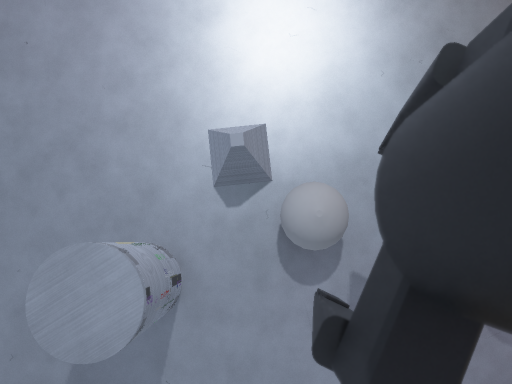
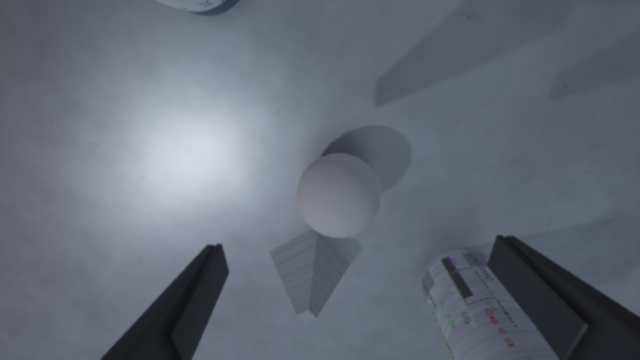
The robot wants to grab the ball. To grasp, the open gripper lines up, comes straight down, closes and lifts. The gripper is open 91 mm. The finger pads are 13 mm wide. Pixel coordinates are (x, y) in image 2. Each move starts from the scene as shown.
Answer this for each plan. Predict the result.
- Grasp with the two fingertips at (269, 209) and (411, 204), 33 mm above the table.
It's held firmly, and lifts cleanly.
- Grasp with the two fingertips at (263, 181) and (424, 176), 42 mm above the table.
It slips out of the fingers as they lift.
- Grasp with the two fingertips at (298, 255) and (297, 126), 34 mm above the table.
It slips out as the fingers close.
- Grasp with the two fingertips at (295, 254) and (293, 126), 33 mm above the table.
A finger catches its edge, and pushes it aside.
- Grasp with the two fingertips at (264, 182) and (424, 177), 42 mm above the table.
It slips out of the fingers as they lift.
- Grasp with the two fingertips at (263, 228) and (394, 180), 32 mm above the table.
It's held firmly, and lifts cleanly.
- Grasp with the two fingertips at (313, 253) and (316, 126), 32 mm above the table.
It's held firmly, and lifts cleanly.
